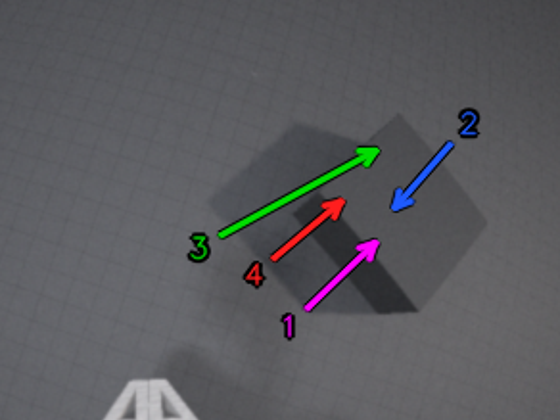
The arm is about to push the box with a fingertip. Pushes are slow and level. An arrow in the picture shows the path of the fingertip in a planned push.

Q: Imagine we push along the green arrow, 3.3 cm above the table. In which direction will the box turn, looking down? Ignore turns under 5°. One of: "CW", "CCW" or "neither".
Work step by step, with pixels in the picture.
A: The push goes from [221, 235] to [376, 150].
In the picture, it goes mostly right.
The center of mass is at [391, 217]. Projected to the push's height, it's at [406, 210].
The push's line passes above the center of mass.
Pushing right, above the center of mass, turns it clockwise.
Answer: CW
